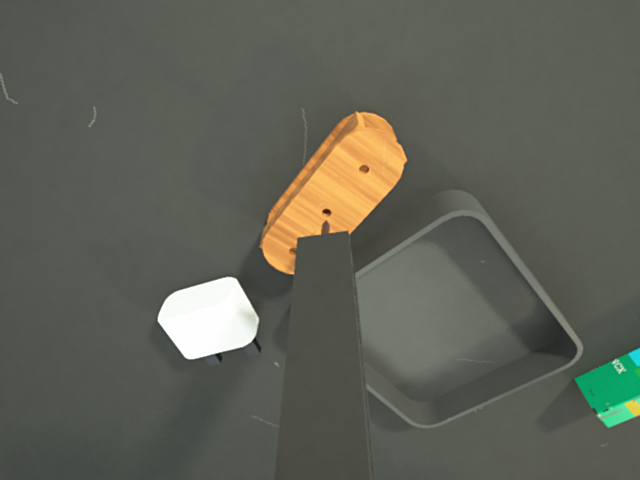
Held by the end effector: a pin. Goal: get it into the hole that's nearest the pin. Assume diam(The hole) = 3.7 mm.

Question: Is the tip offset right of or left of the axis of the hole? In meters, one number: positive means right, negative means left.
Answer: -0.0001

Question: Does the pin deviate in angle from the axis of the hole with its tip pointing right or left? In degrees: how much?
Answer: Right, 2.4°
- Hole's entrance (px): (326, 212)
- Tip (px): (326, 220)
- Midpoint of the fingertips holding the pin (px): (327, 259)
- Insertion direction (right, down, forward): [0.01, -0.55, 0.84]
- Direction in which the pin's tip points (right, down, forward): [0.05, -0.48, 0.88]
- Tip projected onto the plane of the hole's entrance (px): (326, 213)
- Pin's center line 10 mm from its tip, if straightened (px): (326, 235)
